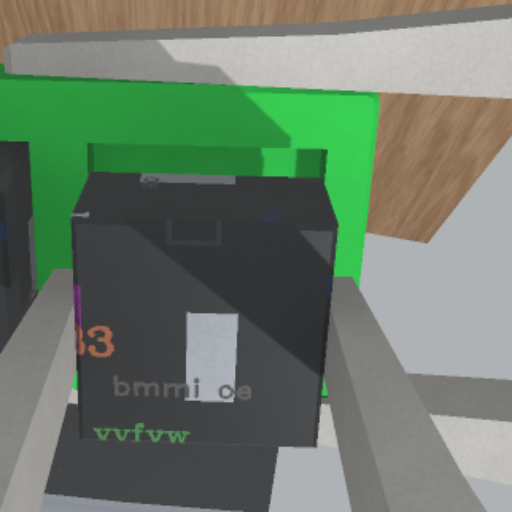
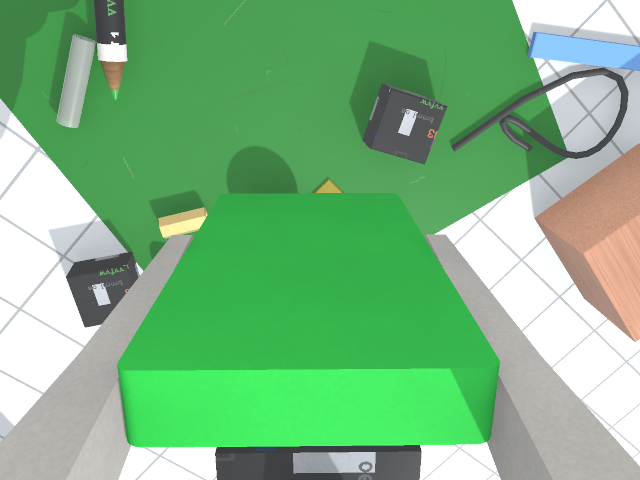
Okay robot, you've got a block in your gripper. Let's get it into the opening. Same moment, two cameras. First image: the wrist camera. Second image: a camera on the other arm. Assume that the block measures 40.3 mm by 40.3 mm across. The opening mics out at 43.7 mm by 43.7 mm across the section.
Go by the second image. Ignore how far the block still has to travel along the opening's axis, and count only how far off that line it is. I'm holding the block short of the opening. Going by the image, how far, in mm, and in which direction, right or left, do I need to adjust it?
0.9 mm, left
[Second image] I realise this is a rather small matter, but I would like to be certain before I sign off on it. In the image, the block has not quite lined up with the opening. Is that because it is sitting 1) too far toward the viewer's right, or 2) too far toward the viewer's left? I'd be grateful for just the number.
1
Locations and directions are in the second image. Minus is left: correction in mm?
-0.9 mm
